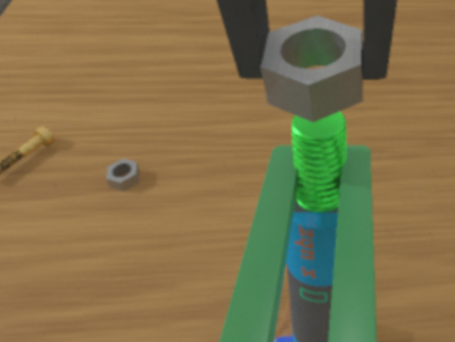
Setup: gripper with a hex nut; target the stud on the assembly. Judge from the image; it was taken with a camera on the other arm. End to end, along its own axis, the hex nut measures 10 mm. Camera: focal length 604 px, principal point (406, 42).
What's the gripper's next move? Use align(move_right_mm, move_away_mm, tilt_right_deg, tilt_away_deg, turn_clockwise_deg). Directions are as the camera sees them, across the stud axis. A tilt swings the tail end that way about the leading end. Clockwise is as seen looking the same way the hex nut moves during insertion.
align(-0.1, -2.2, 3, 6, 0)
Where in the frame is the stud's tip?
(318, 120)
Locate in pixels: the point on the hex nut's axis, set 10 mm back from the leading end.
(313, 48)
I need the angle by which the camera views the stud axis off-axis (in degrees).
51°
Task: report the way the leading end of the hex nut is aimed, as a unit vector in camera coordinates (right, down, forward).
[0.00, 0.79, 0.62]
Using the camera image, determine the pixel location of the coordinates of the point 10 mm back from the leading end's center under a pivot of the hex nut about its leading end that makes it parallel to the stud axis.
(316, 45)
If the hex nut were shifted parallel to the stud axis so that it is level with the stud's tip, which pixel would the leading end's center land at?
(318, 114)
